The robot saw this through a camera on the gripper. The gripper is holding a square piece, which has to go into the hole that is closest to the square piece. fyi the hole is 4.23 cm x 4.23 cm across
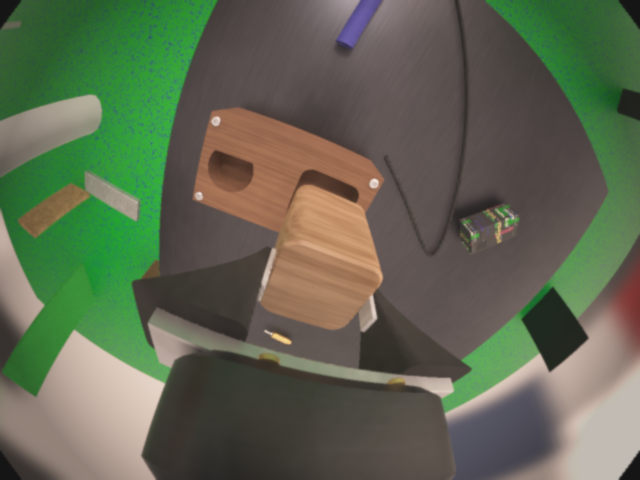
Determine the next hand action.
It's lined up and straight, so push it straight in.

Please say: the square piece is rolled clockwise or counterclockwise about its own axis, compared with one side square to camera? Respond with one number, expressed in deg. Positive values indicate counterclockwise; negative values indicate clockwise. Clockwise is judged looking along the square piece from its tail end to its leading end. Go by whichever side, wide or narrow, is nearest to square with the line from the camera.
-21
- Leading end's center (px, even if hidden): (320, 224)
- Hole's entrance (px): (321, 204)
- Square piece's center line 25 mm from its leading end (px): (319, 248)
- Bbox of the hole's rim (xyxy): [283, 165, 363, 238]
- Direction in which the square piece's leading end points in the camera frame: [0.03, -0.54, 0.84]
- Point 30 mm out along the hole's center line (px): (320, 226)
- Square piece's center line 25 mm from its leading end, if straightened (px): (319, 248)
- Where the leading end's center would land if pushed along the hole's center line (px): (321, 204)
